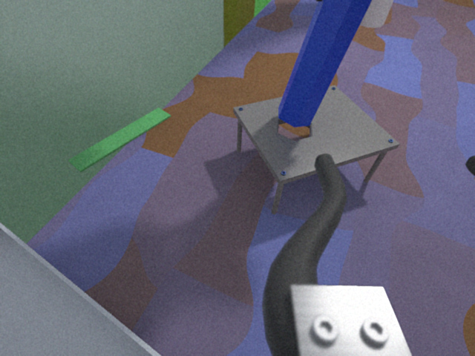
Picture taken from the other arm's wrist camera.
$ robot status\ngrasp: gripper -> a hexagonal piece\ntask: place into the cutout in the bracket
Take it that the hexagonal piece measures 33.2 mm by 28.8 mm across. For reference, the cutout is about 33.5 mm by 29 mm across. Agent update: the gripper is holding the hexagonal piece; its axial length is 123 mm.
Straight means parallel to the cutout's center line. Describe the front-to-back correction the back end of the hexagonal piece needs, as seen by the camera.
Leaning toward the camera

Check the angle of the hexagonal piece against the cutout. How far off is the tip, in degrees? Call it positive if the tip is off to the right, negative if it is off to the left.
-9°

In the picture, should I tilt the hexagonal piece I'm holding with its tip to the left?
No

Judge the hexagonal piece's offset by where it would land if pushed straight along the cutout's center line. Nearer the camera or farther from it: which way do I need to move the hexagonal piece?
Nearer the camera.

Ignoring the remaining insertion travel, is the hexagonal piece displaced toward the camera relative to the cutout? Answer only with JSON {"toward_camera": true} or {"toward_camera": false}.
{"toward_camera": false}

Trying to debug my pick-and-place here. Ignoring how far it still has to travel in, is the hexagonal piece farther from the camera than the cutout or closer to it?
Farther

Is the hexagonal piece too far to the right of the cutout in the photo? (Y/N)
N
